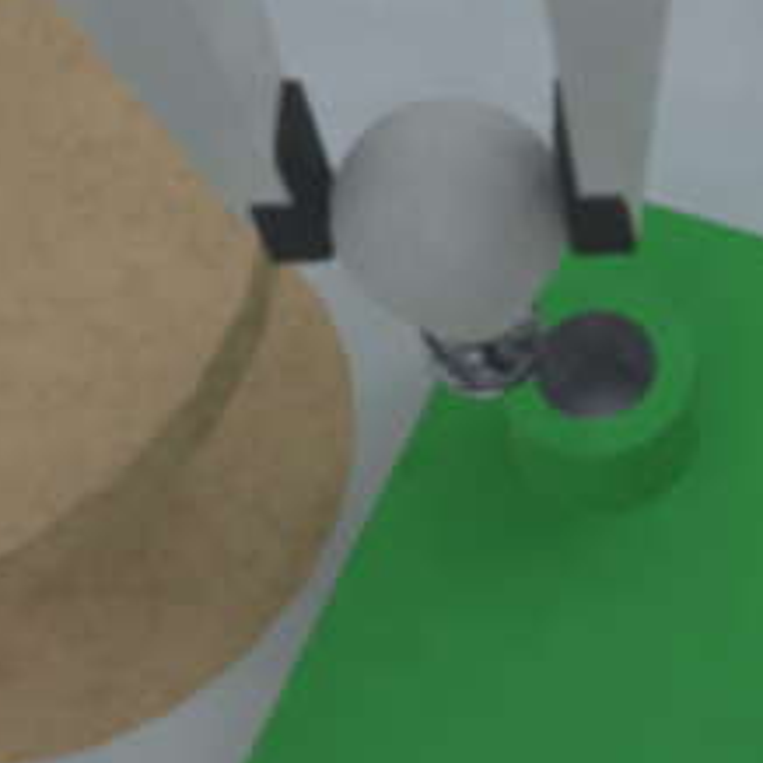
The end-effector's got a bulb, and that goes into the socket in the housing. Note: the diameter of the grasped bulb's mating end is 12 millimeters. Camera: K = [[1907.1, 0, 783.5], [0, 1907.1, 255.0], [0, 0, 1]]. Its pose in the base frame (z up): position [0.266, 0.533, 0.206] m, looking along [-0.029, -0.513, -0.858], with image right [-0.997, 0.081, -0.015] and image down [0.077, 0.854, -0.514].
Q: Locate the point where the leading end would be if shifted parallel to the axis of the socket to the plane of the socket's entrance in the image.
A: [503, 401]

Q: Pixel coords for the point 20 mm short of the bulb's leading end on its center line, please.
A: [459, 243]

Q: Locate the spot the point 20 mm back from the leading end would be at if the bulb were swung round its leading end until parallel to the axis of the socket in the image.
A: [453, 243]

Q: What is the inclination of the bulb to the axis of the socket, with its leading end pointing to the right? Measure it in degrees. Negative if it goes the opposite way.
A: -1.3

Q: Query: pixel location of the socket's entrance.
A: [595, 364]

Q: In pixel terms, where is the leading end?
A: [486, 347]

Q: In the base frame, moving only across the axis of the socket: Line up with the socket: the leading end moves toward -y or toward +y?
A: -y

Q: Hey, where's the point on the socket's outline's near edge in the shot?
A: [610, 418]

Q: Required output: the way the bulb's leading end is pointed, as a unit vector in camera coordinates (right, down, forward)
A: [-0.01, 0.52, 0.86]

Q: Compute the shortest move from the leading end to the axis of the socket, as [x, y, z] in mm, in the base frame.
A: [-9.7, -3.5, 0.0]

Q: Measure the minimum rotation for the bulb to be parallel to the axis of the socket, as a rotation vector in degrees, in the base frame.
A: [0, 1, 0]

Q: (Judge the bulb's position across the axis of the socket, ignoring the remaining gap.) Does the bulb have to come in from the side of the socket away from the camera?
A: No

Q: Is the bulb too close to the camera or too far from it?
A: Too close

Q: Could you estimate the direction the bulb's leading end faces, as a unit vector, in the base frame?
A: [0.02, 0.00, -1.00]
